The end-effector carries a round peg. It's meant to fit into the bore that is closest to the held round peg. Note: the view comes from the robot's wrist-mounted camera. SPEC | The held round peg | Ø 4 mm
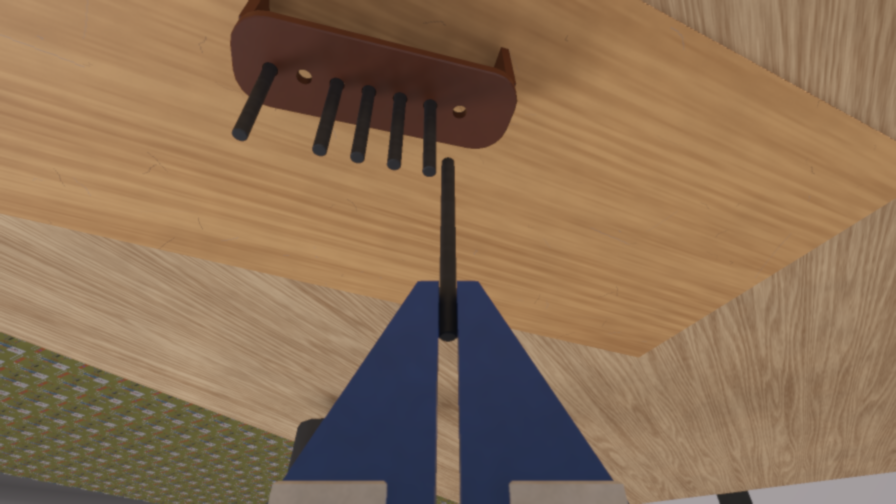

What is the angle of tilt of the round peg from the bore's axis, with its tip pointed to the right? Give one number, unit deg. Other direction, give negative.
1

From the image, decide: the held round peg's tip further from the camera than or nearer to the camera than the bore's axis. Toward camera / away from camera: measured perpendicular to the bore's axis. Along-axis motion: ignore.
further

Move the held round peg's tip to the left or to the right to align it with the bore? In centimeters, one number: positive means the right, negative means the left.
0.44

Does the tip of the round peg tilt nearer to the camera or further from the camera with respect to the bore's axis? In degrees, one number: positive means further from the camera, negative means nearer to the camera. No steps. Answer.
2

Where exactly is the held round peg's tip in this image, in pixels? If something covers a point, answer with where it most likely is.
(447, 162)

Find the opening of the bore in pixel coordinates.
(459, 112)

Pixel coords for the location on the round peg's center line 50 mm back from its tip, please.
(447, 295)

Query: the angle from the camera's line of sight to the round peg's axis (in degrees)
36°

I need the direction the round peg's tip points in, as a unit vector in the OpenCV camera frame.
[0.00, -0.74, 0.67]

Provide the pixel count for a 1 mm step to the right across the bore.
3.0

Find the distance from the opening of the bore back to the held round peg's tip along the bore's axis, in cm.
2.39 cm

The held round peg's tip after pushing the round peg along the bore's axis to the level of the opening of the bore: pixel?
(446, 116)

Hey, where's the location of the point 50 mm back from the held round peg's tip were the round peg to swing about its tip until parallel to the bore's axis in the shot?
(451, 300)

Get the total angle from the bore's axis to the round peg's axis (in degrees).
2°
